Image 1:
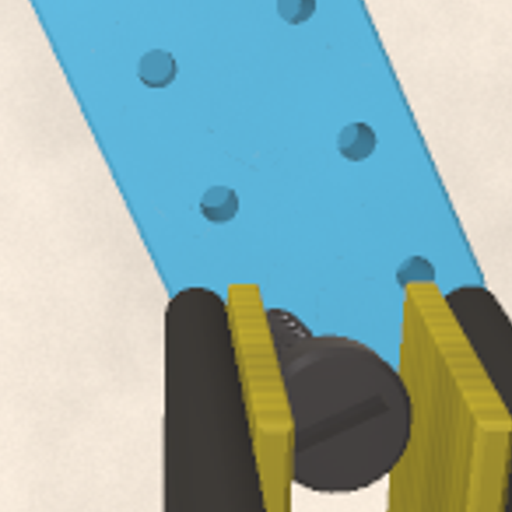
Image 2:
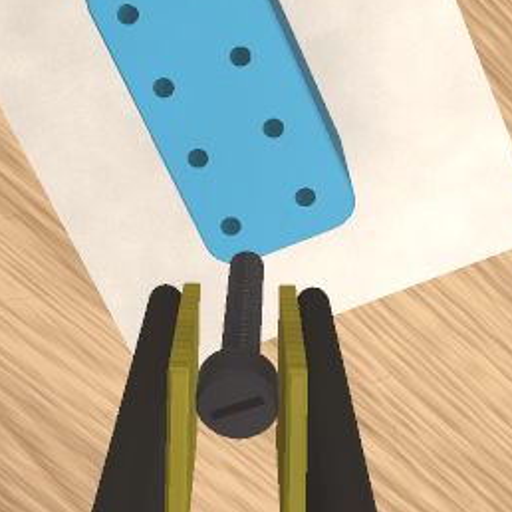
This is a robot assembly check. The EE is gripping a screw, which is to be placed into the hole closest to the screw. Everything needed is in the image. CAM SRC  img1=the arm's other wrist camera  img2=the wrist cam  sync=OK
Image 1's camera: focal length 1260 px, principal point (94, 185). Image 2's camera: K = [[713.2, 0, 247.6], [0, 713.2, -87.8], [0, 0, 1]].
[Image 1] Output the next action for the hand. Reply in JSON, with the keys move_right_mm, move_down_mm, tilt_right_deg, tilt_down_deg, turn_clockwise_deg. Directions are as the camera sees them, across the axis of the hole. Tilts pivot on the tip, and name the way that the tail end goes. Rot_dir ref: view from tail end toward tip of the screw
{"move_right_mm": 2.3, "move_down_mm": 1.4, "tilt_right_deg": -3, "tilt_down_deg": 2, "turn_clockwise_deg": 0}
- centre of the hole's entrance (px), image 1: (219, 204)
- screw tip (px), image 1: (274, 337)
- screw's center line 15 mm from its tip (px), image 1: (306, 379)
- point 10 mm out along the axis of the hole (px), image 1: (225, 214)
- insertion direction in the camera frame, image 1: [0.01, -0.15, 0.99]
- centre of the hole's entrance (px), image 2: (240, 56)
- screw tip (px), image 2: (247, 264)
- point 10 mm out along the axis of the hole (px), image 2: (239, 70)
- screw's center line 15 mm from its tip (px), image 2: (241, 334)
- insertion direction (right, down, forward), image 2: [0.00, -0.19, 0.98]
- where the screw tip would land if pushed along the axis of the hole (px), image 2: (248, 61)
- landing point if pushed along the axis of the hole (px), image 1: (205, 196)
